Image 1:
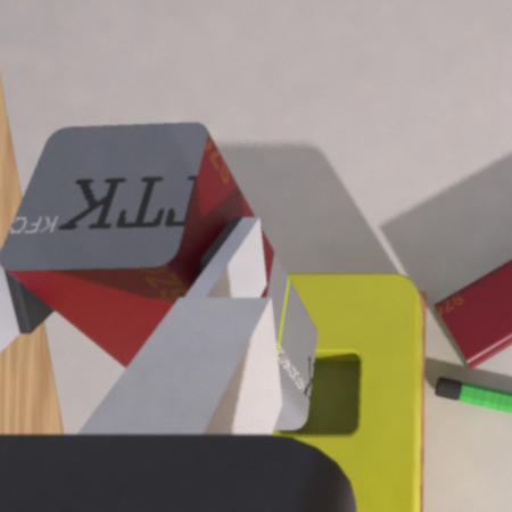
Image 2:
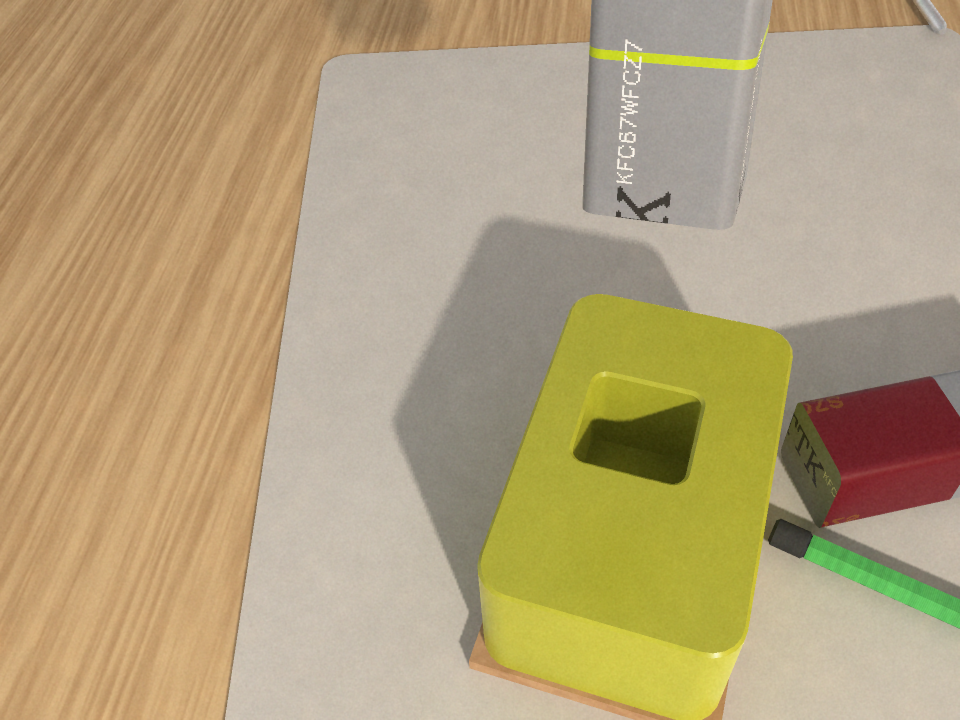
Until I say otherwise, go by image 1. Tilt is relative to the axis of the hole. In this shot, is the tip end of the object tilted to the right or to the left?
It's tilted to the right.
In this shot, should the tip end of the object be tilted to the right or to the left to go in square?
It should be tilted to the left.
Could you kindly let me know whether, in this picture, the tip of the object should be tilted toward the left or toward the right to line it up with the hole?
The tip should be tilted toward the left.
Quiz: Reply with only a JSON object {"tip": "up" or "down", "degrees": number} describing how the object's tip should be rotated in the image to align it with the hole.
{"tip": "up", "degrees": 15}
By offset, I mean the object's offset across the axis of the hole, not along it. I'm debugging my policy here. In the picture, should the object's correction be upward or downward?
Upward
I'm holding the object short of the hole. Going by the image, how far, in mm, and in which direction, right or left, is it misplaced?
1.1 mm, left
